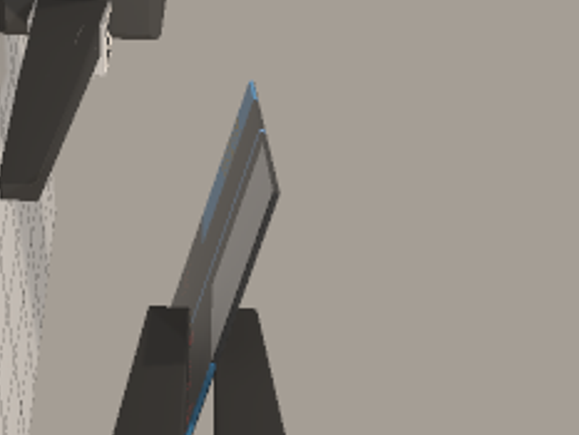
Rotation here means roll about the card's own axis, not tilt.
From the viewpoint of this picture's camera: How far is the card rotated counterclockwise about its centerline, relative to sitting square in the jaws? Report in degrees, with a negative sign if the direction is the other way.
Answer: -17

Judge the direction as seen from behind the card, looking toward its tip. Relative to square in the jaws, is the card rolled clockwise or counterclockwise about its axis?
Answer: Clockwise

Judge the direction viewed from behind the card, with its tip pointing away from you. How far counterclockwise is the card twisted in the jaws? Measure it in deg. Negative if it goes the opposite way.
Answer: -17
